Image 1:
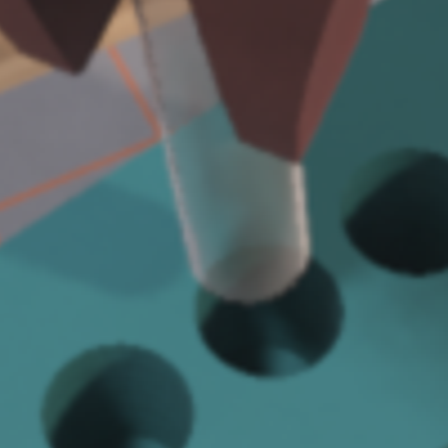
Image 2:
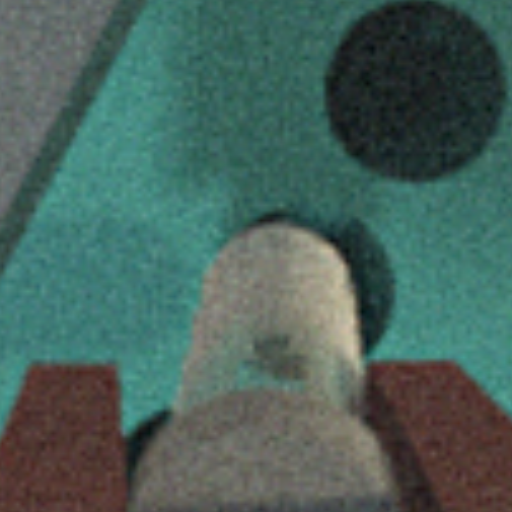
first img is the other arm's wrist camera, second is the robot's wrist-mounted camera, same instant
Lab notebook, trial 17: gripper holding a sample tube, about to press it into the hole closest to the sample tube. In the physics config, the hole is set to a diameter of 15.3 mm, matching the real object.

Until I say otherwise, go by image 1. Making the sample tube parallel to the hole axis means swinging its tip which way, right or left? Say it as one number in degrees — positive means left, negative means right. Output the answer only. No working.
6
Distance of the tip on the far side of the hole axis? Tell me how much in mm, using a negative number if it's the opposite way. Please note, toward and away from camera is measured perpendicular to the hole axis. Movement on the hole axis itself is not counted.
2.4
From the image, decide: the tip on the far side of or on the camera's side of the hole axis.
Far side
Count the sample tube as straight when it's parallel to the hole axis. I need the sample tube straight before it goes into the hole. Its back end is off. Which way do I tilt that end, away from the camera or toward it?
Toward the camera.
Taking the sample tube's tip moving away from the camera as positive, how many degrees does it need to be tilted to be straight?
2°
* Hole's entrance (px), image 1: [269, 310]
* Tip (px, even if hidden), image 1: [249, 253]
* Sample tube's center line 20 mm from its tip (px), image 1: [231, 141]
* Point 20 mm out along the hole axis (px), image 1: [278, 214]
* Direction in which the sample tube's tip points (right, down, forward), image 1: [0.15, 0.47, 0.87]
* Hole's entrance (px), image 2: [305, 294]
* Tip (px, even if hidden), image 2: [276, 296]
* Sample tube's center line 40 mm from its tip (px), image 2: [268, 459]
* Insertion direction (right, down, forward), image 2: [0.00, -0.11, 0.99]
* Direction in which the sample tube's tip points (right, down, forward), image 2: [0.11, -0.12, 0.99]
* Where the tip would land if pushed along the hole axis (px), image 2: [267, 277]
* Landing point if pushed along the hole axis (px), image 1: [246, 286]
